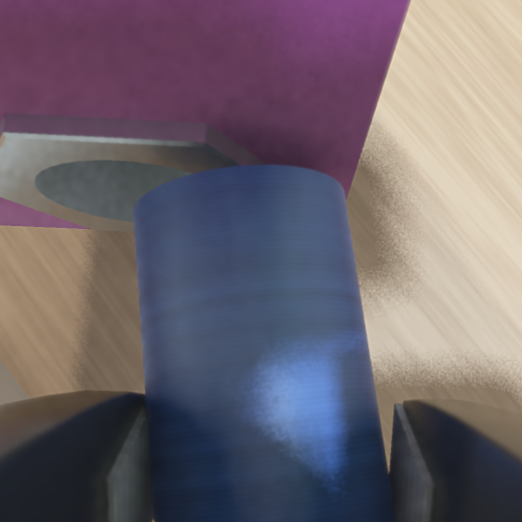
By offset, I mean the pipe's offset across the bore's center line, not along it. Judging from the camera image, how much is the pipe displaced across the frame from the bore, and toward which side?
13.1 mm toward the right

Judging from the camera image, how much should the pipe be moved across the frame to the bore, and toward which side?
13.1 mm toward the left

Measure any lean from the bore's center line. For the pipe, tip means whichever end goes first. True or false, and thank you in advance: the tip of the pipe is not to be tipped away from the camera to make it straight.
True

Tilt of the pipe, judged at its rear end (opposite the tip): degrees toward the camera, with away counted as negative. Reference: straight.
3.6°

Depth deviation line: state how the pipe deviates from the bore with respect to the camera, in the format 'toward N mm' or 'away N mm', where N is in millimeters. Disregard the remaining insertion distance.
toward 10.4 mm

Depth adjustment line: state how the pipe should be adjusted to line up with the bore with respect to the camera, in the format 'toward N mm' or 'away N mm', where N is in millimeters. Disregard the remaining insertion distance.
away 10.4 mm

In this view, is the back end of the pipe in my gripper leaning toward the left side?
No
